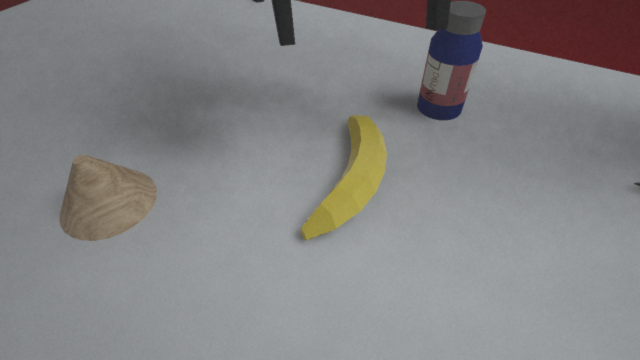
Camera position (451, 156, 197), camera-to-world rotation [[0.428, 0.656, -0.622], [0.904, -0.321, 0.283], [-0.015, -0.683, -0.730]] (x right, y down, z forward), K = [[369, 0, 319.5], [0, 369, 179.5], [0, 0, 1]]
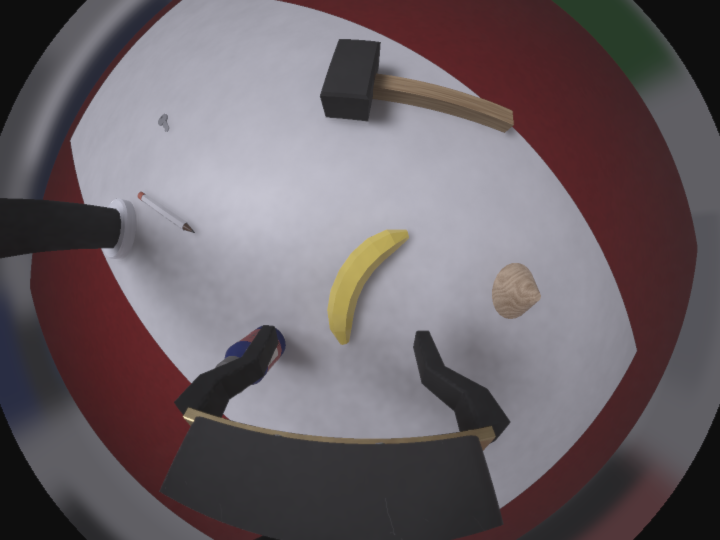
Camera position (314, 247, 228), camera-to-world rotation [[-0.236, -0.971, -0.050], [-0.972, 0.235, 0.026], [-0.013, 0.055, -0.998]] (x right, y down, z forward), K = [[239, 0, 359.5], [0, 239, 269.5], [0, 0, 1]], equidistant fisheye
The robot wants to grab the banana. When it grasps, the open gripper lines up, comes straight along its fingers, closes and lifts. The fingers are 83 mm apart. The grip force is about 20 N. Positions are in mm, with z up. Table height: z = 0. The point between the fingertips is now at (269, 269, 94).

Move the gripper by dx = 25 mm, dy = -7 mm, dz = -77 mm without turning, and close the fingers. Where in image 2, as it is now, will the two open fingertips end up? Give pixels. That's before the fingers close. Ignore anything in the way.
(306, 280) and (398, 283)

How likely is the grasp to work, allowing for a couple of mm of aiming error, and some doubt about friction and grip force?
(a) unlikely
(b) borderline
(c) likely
b
